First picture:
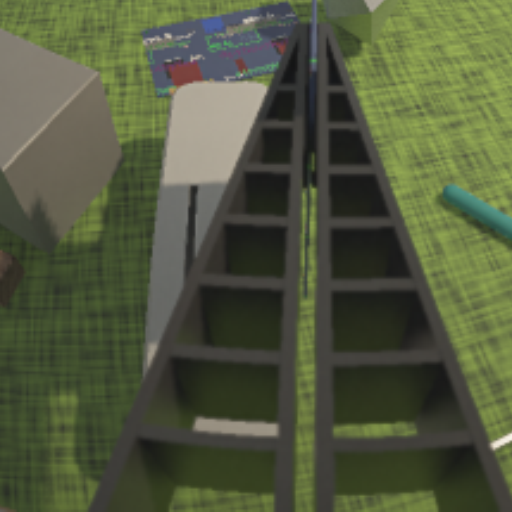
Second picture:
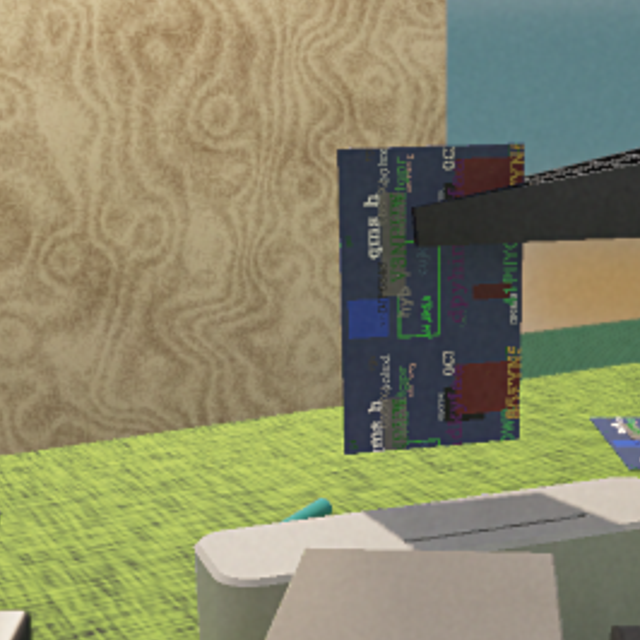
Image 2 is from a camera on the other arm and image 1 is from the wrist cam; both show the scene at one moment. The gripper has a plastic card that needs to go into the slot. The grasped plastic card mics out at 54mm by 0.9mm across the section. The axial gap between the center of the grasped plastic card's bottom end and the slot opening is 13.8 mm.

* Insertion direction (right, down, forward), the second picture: [0.02, 0.96, 0.29]
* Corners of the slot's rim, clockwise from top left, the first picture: (190, 184), (197, 184), (190, 334), (181, 334)

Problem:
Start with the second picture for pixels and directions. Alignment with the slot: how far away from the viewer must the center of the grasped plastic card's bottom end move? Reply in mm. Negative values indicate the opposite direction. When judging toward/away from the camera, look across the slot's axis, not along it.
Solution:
-31.4

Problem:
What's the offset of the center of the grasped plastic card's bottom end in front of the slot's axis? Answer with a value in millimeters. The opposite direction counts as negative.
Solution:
-31.4
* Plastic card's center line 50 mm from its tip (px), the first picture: (310, 104)

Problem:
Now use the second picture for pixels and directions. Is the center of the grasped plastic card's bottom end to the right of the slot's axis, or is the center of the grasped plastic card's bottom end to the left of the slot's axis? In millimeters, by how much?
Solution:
Left, 18.9 mm

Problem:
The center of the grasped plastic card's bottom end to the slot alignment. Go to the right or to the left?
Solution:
Right
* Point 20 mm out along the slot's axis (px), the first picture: (180, 220)

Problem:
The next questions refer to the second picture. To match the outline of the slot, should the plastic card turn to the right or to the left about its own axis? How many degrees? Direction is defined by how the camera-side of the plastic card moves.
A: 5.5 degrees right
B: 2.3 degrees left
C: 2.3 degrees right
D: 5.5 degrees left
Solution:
A
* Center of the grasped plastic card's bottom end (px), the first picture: (307, 218)
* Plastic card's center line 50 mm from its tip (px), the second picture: (432, 277)
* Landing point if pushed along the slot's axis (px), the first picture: (306, 241)
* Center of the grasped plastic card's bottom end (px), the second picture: (433, 447)
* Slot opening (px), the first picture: (189, 254)
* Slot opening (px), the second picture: (499, 527)
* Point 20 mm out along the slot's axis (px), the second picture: (500, 456)
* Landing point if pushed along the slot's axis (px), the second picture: (433, 491)
